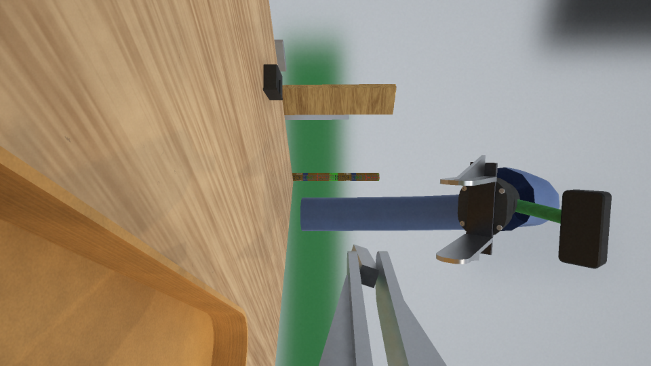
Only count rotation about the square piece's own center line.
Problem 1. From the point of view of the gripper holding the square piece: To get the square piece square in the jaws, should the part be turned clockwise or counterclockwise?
Counterclockwise
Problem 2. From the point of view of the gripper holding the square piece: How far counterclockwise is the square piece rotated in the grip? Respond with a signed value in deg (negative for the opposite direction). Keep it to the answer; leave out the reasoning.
-19
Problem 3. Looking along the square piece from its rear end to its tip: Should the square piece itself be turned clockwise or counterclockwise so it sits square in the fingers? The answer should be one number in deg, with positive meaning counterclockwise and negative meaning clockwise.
19
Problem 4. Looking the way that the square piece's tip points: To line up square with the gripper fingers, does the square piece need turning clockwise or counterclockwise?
Counterclockwise
